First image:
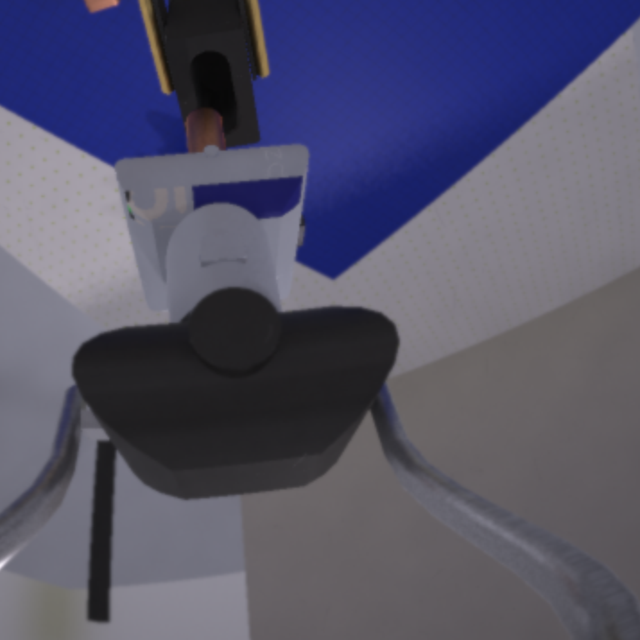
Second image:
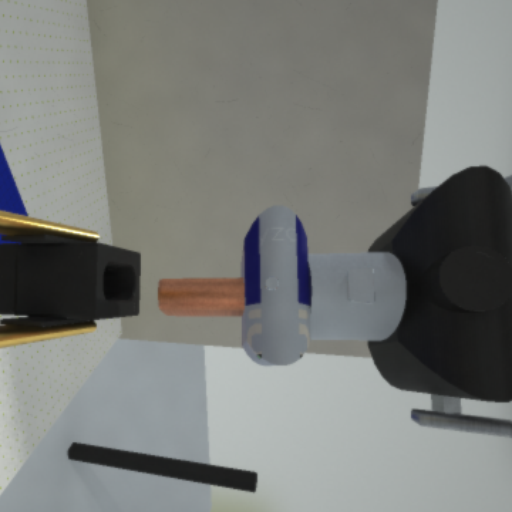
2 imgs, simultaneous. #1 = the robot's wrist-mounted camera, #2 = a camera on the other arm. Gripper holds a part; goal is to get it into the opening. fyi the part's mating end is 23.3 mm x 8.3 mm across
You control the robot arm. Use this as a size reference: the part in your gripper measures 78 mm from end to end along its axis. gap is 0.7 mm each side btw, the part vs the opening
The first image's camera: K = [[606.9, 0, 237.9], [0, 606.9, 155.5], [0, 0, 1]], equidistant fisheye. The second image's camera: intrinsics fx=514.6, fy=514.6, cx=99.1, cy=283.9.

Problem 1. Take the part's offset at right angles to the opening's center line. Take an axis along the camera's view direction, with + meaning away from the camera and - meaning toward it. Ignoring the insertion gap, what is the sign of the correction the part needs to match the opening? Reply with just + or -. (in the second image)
-
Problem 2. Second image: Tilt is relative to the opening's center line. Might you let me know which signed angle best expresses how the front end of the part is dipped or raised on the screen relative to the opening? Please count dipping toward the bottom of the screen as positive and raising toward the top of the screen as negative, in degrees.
+2°
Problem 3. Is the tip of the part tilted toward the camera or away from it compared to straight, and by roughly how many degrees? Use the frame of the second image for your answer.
Toward the camera, 9°
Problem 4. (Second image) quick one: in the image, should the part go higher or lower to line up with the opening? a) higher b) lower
a
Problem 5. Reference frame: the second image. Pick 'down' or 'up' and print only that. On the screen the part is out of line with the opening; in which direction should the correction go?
up
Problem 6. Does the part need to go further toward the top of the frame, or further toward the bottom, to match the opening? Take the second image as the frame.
Further toward the top
